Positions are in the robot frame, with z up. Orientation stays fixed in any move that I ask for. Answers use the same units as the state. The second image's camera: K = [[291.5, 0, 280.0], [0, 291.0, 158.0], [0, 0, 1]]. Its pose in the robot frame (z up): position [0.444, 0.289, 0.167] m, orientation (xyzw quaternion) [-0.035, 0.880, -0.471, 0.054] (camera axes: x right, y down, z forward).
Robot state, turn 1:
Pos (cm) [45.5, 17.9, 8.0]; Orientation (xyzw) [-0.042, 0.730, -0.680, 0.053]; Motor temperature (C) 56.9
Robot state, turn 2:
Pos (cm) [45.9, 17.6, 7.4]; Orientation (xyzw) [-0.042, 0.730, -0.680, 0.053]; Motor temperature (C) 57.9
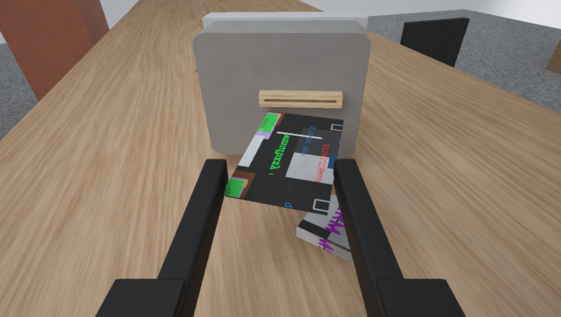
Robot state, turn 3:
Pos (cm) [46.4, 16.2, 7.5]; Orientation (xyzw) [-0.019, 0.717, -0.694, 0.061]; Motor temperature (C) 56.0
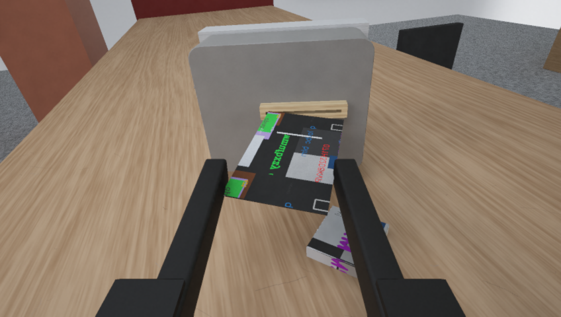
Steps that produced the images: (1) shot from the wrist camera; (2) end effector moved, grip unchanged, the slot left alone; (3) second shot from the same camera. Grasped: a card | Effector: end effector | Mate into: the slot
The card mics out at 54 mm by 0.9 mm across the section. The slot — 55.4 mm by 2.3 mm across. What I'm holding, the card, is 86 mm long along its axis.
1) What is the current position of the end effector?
[46.4, 16.2, 7.5]
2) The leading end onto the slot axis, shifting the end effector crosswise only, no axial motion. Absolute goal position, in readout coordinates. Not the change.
[46.6, 16.2, 7.4]
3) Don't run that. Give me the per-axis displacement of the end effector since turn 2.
[0.5, -1.4, 0.1]
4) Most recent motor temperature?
56.0 C
